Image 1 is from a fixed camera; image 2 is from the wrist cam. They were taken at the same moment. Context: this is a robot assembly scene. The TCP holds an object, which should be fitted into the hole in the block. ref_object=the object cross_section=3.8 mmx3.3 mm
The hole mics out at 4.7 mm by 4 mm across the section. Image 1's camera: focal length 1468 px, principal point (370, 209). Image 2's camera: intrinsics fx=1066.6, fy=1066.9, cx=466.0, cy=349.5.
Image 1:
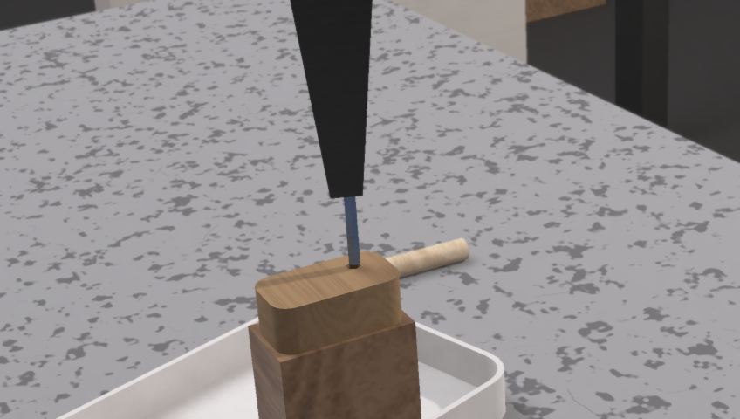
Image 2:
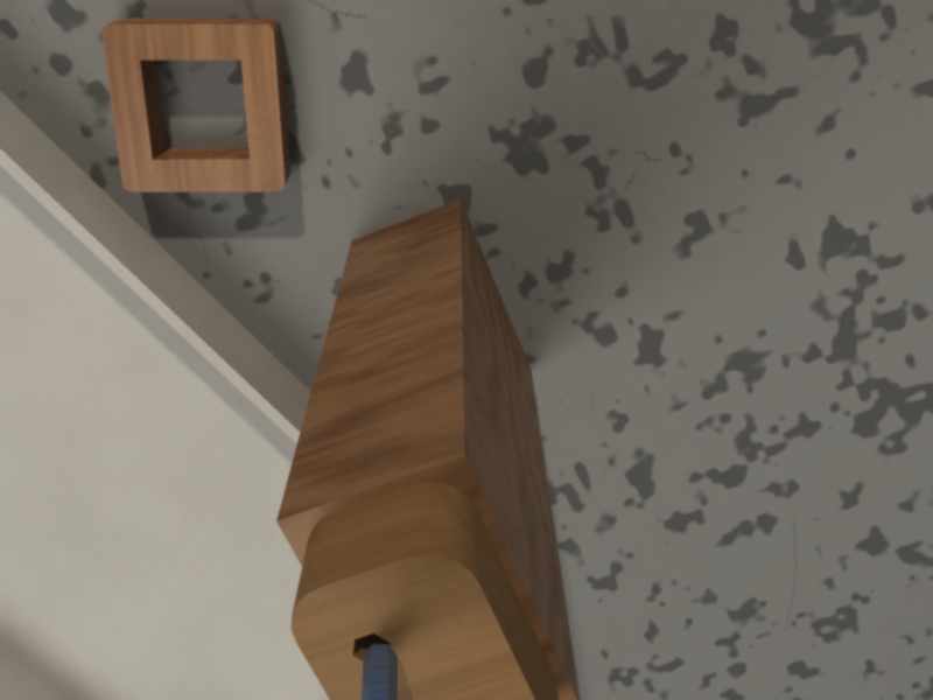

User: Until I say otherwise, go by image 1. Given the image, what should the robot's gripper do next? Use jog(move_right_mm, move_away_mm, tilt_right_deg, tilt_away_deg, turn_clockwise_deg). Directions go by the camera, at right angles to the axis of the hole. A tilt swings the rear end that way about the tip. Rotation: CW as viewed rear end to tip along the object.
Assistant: jog(-0.5, 1.1, 0, 3, -22)
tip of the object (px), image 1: (354, 262)
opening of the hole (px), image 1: (353, 265)
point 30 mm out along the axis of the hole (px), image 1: (345, 171)
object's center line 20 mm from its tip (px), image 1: (349, 201)
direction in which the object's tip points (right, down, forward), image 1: [0.06, 0.89, 0.46]
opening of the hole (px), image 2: (371, 649)
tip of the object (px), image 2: (380, 655)
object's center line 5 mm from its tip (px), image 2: (379, 686)
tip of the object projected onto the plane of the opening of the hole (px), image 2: (381, 646)
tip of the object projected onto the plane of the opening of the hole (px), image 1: (354, 267)
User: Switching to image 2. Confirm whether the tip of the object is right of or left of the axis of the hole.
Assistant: right
